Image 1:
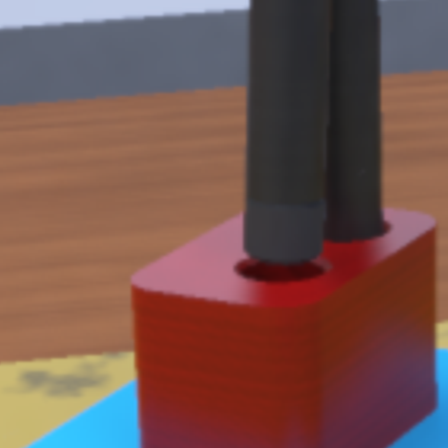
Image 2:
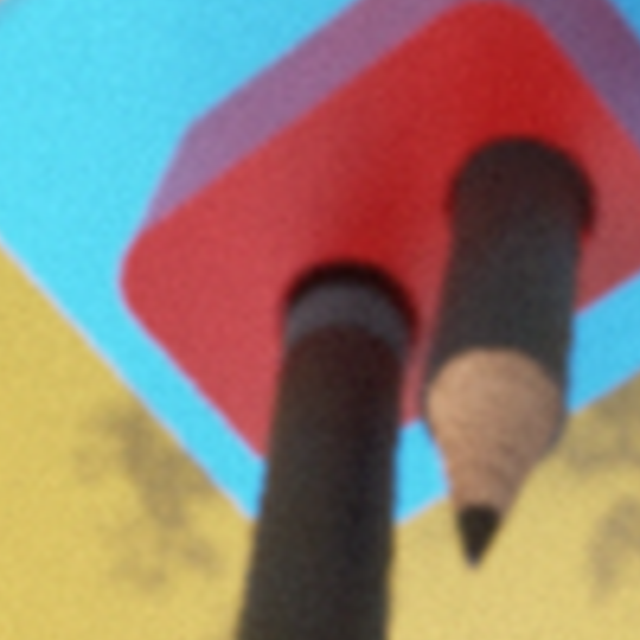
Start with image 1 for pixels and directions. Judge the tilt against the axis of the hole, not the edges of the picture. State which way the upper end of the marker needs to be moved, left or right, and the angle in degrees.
Left, 3 degrees

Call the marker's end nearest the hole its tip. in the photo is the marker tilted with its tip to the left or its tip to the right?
left

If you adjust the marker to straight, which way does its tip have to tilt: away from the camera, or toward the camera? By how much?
Away from the camera, 2 degrees
